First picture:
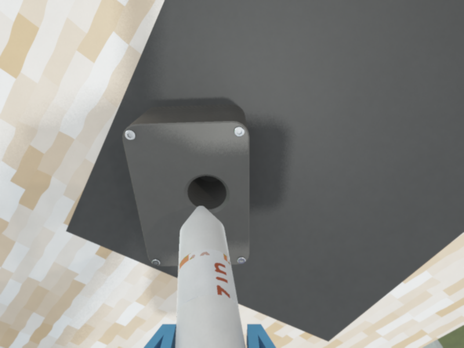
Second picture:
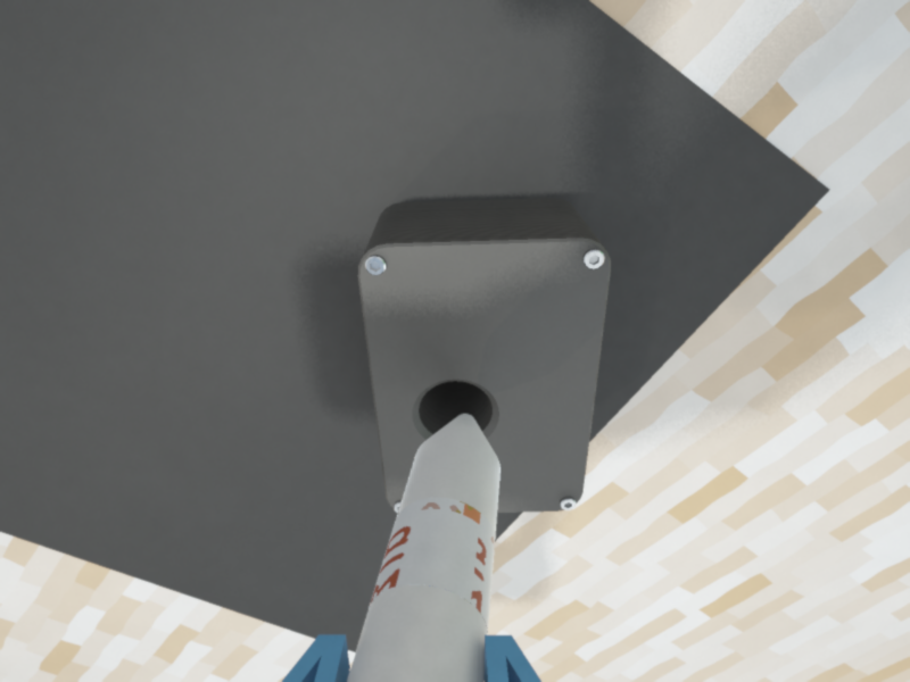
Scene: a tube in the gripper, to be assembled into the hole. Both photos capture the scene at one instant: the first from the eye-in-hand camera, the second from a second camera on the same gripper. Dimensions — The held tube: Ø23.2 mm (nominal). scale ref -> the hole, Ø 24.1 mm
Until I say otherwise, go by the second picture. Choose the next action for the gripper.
Swing the tube's back end 8° to the right and 2° further from the camera, pivoting on its tip. Shift the tube 3.1 mm to the left and 4.6 mm further from the camera. Then push it straight in.

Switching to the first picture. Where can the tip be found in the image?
(200, 209)

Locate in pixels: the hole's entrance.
(206, 194)

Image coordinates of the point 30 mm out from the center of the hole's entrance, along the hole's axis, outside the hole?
(202, 225)

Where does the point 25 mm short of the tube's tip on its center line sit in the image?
(202, 238)

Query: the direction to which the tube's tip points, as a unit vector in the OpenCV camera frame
[-0.14, -0.47, 0.87]

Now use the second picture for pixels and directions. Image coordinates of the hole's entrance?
(455, 415)

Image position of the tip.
(465, 421)

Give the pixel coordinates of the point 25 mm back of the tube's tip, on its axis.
(455, 478)

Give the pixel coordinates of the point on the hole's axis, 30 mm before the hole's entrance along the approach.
(456, 482)

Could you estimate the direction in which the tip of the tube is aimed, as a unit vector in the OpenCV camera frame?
[0.14, -0.45, 0.88]

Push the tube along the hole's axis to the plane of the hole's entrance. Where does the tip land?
(465, 403)

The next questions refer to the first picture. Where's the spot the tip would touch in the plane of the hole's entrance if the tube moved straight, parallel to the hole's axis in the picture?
(202, 201)

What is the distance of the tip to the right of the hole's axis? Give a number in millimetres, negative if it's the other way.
-2.1

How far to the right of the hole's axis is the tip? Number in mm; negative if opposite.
-2.1
